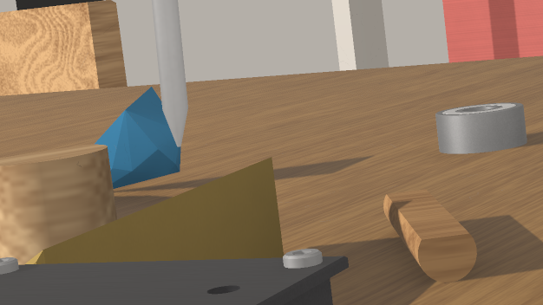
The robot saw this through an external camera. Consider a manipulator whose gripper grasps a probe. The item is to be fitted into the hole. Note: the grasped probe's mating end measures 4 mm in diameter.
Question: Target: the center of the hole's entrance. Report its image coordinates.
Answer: (223, 289)
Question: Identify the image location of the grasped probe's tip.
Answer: (179, 146)
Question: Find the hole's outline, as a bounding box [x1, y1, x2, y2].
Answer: [206, 285, 240, 294]
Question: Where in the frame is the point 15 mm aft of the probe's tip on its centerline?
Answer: (169, 50)
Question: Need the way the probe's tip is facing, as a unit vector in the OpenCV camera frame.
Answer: [0.07, 0.98, 0.20]
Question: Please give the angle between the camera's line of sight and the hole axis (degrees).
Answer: 78.1
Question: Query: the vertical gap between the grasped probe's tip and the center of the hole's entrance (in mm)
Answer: 22.3
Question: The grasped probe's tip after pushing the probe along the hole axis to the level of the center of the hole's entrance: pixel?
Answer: (197, 285)
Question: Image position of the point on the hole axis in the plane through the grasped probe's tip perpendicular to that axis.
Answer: (205, 146)
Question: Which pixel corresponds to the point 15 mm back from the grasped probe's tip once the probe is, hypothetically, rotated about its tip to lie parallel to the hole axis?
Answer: (166, 50)
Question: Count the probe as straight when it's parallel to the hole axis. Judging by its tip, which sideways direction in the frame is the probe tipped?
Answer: Left
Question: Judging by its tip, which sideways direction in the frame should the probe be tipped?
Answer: Right
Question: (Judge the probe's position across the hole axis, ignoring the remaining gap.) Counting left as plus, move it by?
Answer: -4.0 mm
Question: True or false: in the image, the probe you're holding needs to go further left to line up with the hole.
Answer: False
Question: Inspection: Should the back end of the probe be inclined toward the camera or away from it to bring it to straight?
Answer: The back end should be inclined 4.7° away from the camera.
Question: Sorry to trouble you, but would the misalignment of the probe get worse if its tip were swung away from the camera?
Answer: Yes
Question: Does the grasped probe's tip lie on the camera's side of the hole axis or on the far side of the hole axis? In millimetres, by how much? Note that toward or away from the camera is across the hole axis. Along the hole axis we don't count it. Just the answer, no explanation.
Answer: 5.7 mm to the far side
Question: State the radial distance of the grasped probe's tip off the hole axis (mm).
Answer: 7.0
